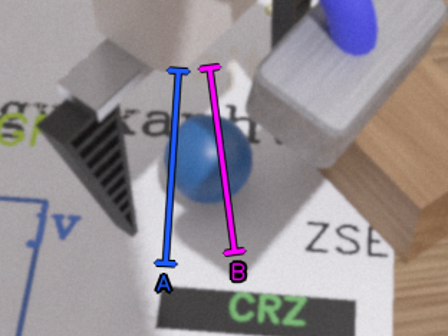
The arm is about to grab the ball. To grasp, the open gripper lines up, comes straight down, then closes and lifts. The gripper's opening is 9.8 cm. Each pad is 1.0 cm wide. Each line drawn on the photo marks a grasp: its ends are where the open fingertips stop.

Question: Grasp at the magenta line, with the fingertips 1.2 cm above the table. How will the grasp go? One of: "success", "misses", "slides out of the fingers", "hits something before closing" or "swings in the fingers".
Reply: success
